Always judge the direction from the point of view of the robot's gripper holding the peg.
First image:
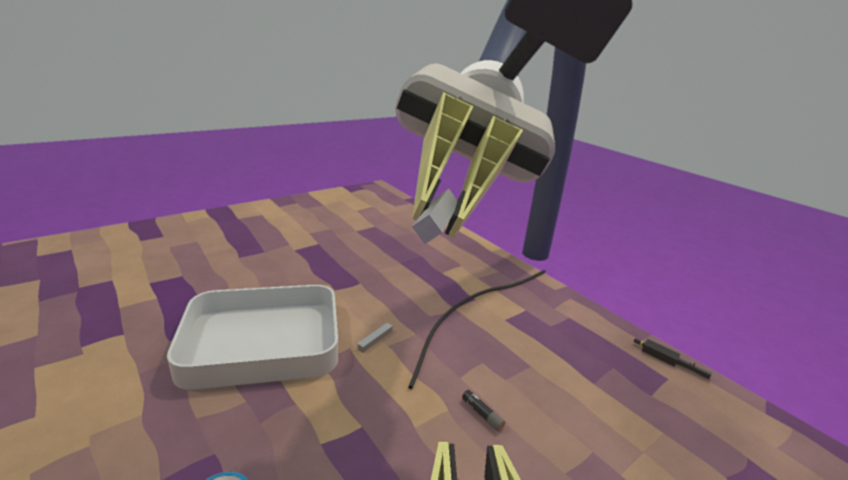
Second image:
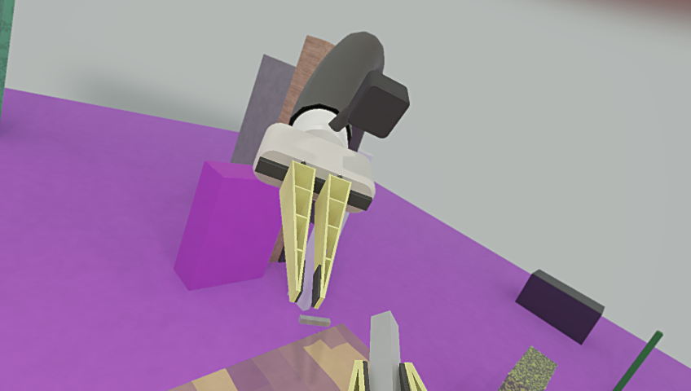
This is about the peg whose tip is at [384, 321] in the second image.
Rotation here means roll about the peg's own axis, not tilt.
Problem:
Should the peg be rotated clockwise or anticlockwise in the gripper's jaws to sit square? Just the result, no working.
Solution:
clockwise

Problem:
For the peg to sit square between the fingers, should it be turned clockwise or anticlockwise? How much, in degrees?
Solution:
29° clockwise
